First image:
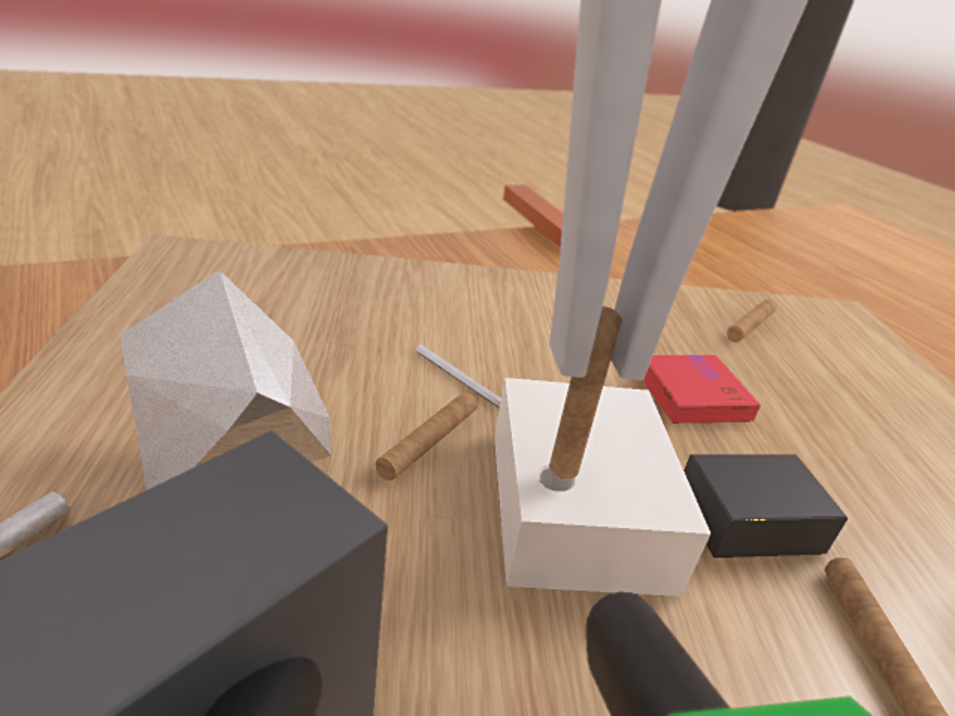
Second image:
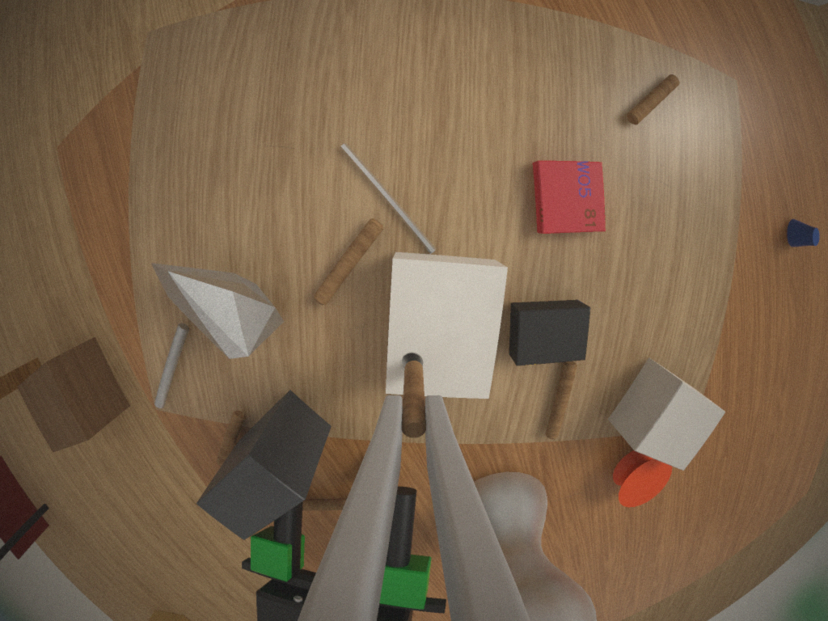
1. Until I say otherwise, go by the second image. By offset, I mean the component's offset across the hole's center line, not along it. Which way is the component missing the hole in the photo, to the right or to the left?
It's missing it to the right.
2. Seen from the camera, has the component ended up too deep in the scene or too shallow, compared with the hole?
Too deep
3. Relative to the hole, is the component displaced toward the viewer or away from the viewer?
Away from the viewer
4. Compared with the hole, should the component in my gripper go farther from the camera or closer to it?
It should go closer to the camera.
